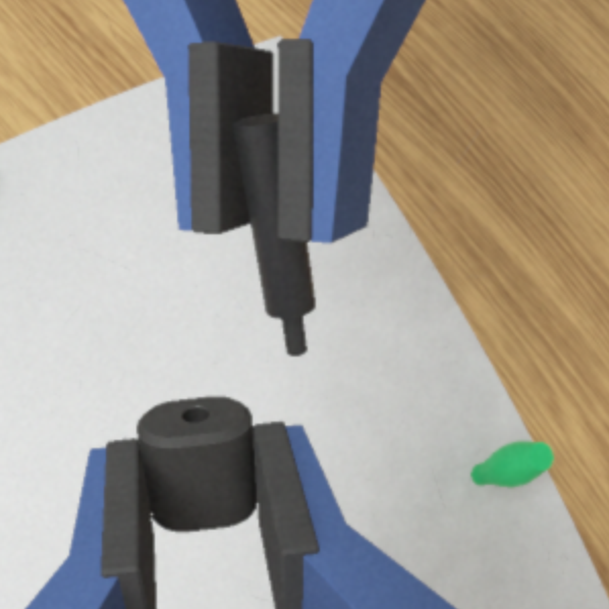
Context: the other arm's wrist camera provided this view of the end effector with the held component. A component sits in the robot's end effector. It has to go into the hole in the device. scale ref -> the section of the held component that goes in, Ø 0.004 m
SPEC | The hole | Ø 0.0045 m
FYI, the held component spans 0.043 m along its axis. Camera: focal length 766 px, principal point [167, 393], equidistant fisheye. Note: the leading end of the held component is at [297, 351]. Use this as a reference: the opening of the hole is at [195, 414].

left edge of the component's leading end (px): [286, 353]
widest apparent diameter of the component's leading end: 21 px
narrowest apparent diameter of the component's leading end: 10 px
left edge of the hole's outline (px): [182, 415]
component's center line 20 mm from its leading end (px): [282, 251]
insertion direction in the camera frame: [0.11, 0.83, 0.55]
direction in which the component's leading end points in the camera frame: [0.20, 0.85, 0.49]
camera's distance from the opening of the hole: 13.0 cm
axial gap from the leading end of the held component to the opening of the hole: 1.7 mm
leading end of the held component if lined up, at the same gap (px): [194, 405]
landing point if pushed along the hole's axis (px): [297, 359]

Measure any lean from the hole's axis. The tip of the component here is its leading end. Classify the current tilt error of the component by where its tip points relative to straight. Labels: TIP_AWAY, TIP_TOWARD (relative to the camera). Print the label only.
TIP_TOWARD

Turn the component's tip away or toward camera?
away

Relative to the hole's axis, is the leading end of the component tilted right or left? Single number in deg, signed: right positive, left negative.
+5

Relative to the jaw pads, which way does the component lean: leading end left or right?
right

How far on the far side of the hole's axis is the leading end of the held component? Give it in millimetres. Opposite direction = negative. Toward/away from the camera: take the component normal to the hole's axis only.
+15.4

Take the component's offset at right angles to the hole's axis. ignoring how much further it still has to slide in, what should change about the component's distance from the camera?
make it closer
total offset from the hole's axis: 24.3 mm
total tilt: 6°
